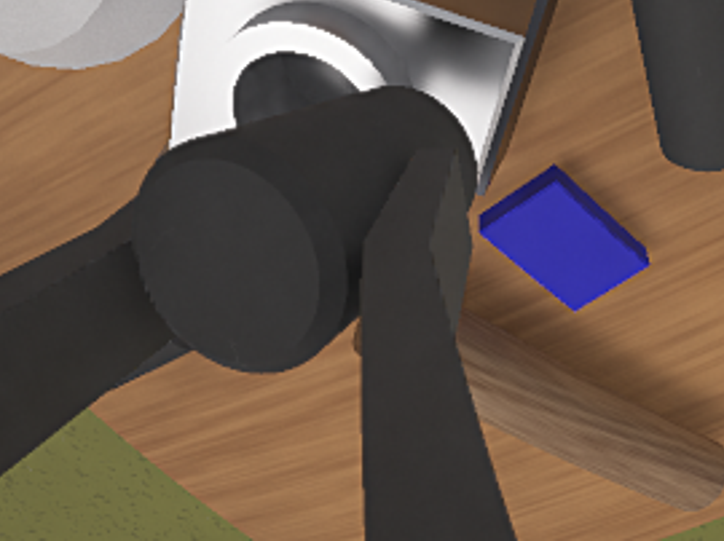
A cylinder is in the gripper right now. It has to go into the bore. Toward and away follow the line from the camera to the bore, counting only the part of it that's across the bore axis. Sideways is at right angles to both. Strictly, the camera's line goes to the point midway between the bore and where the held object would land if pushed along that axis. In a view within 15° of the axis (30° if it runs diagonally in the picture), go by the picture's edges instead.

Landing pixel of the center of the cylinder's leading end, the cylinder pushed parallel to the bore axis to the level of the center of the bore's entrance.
[419, 125]

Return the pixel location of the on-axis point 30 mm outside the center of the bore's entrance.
[232, 224]

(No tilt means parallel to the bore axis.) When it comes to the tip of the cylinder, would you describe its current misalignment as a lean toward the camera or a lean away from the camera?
Away

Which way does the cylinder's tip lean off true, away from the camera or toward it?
Away

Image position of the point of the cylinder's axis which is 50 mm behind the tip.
[241, 253]

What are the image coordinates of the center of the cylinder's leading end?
[401, 165]

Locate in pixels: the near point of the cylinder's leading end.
[439, 112]

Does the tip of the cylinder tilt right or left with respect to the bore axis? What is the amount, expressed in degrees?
right, 15°

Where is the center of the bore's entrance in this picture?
[301, 120]

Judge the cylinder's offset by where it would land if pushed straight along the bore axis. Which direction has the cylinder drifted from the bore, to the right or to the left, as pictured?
It has drifted to the right.

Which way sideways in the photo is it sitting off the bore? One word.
right

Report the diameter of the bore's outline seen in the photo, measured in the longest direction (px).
155 px

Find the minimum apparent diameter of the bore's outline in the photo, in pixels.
120 px

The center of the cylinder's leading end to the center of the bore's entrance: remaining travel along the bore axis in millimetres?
12.1 mm

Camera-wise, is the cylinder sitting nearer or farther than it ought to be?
nearer

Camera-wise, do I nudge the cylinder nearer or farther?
farther

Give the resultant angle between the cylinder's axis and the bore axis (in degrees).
22°
